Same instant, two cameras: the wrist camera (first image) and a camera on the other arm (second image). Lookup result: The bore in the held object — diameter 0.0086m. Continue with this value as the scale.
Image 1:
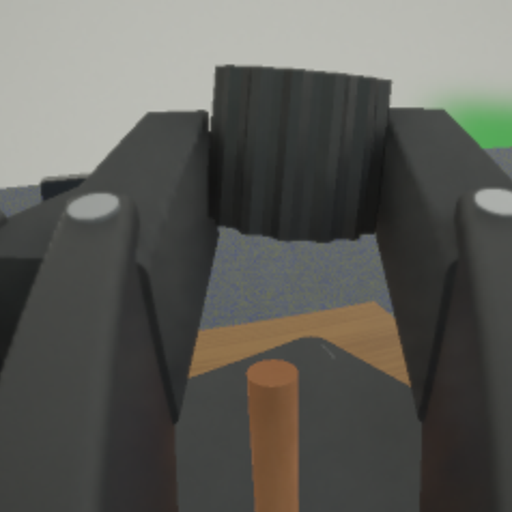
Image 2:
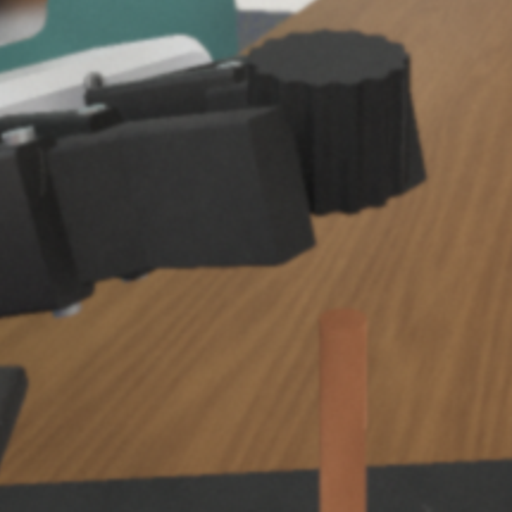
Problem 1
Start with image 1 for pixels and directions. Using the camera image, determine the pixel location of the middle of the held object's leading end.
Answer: (291, 218)

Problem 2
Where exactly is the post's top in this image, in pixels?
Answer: (272, 372)

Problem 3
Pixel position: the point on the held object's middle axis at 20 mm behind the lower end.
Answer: (303, 79)

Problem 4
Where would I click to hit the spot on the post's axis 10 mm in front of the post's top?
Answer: (270, 318)

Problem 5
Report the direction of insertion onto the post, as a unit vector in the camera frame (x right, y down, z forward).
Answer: [0.02, 0.97, 0.25]

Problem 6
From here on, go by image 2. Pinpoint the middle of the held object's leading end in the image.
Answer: (330, 180)

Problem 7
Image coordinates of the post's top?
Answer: (342, 318)

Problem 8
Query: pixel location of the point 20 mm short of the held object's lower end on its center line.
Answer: (328, 61)

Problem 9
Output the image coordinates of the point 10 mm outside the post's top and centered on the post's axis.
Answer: (342, 265)

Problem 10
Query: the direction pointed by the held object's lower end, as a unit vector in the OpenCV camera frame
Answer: [0.00, 0.89, 0.46]

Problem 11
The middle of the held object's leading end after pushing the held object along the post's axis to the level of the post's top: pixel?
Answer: (331, 326)

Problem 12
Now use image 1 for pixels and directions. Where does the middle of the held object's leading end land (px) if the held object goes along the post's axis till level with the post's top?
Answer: (293, 373)

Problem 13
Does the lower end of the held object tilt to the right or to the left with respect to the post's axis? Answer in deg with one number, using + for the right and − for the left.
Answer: -6

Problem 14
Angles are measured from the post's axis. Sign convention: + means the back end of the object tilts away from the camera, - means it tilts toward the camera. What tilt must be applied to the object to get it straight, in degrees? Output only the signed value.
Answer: -3

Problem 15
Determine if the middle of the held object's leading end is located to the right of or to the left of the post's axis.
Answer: Right

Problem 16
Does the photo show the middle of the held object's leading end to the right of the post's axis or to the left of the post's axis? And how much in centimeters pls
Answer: Right, 0.3 cm

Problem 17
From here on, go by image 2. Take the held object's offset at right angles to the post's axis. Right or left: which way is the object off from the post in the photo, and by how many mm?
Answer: Left, 2 mm
